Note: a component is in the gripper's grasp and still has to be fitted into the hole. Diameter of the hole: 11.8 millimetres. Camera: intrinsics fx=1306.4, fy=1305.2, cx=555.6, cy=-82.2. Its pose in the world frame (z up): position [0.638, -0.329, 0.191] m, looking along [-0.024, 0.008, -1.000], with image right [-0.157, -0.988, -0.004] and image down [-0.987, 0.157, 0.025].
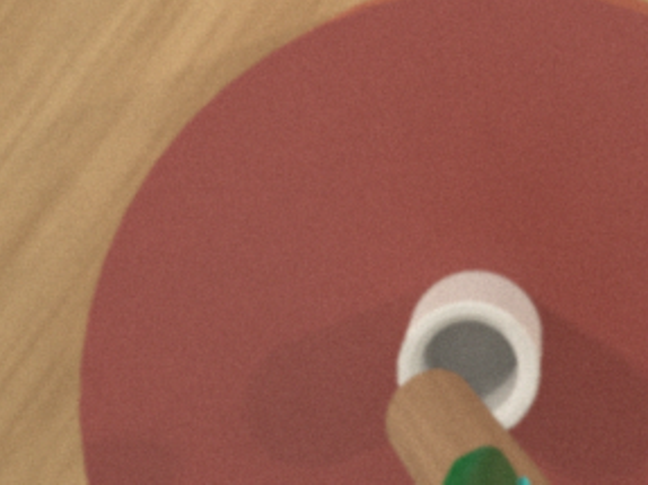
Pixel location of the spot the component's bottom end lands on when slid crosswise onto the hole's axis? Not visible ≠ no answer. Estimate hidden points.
[461, 410]
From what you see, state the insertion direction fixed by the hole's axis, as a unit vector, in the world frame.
[0.00, 0.00, -1.00]
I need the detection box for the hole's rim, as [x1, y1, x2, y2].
[418, 323, 518, 421]
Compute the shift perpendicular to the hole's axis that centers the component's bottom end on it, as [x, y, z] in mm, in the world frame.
[-0.3, -3.5, 0.0]
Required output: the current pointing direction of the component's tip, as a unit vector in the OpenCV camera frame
[-0.38, -0.05, 0.92]
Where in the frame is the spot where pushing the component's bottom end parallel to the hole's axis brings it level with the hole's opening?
[438, 374]
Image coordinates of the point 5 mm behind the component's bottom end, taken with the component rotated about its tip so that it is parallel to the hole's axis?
[424, 431]
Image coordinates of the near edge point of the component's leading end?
[437, 373]
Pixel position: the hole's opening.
[468, 372]
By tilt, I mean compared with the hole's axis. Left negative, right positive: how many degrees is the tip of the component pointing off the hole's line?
-22°
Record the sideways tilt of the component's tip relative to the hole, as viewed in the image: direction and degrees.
Left, 22°
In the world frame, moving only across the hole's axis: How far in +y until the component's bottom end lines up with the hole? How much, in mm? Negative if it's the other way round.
-3.5
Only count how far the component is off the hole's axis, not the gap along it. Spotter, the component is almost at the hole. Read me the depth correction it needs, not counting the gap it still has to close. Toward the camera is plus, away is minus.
+1.0 mm
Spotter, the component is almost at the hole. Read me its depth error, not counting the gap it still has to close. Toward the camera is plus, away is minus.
-1.0 mm
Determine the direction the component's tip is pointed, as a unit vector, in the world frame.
[0.09, 0.37, -0.92]
